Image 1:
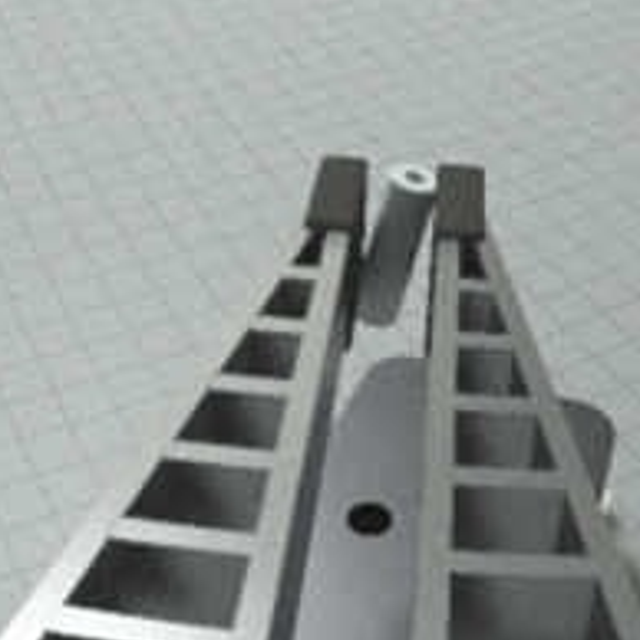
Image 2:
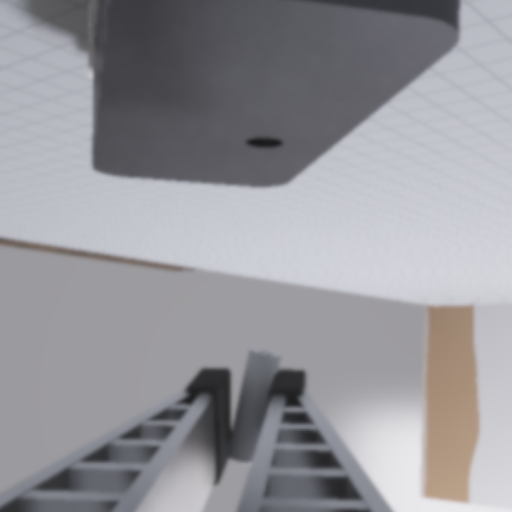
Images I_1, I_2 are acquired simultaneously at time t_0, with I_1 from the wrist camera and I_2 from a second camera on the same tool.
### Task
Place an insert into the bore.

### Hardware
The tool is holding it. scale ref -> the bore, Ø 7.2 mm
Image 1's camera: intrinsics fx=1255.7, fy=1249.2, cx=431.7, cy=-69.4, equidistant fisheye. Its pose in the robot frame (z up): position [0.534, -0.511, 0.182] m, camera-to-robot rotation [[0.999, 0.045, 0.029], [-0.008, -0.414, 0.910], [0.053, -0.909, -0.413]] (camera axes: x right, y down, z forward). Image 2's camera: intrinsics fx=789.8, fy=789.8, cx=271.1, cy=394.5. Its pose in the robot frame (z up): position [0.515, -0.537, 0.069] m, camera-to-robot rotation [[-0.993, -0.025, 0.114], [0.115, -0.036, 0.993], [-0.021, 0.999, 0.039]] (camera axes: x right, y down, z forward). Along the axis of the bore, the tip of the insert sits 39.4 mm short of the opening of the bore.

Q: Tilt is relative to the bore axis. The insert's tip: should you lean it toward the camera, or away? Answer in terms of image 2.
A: away
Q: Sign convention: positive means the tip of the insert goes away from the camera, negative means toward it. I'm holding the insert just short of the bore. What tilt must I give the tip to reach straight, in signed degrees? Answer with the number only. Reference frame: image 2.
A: 8
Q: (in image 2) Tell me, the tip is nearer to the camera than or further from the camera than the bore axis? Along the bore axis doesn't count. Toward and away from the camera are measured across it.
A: further
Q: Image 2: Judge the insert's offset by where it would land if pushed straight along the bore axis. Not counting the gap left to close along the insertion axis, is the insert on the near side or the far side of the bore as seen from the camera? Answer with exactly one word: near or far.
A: far
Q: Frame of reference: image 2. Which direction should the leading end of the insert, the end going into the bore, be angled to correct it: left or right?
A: left
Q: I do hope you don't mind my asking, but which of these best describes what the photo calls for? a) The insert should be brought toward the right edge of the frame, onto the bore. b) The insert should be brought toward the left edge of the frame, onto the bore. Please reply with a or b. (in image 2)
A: b
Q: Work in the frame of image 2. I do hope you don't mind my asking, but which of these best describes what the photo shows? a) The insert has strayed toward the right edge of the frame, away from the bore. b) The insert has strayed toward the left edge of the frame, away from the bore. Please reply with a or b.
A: a
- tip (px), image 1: (374, 312)
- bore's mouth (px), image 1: (369, 519)
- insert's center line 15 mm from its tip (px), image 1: (401, 223)
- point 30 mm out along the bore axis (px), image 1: (374, 386)
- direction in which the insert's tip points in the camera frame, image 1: [-0.26, 0.92, 0.30]
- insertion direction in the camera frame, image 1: [-0.05, 0.91, 0.41]
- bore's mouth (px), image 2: (264, 142)
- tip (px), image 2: (265, 352)
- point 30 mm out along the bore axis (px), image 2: (261, 302)
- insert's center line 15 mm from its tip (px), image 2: (249, 425)
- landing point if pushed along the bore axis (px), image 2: (269, 149)
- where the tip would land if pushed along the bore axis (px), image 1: (367, 495)
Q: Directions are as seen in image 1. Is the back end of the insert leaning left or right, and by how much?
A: Right, 12°
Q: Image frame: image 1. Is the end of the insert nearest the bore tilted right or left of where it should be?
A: left
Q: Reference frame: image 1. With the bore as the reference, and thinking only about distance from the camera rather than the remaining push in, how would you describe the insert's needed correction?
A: Closer to the camera
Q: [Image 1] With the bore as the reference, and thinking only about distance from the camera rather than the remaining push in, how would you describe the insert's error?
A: Further from the camera than the target
